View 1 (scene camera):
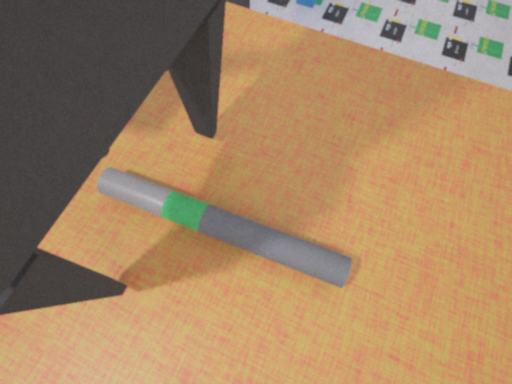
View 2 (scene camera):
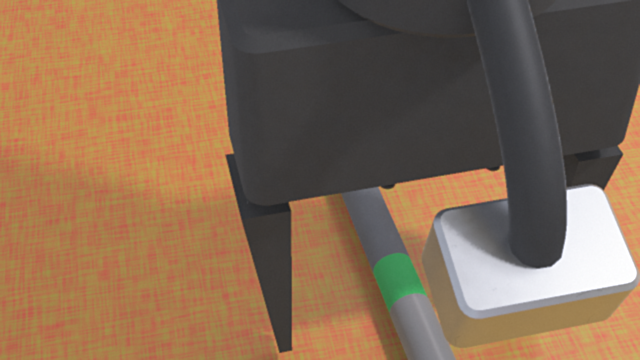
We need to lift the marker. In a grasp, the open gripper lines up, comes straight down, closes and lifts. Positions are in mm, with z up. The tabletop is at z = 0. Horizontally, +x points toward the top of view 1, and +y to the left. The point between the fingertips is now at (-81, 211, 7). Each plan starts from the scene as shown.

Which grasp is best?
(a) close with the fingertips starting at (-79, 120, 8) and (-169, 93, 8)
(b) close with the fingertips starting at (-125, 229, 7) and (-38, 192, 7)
(b)

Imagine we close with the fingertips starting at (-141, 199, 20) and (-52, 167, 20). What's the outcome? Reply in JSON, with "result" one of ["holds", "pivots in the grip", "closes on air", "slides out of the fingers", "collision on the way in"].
{"result": "closes on air"}

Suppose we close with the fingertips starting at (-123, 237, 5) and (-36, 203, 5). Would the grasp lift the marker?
Yes
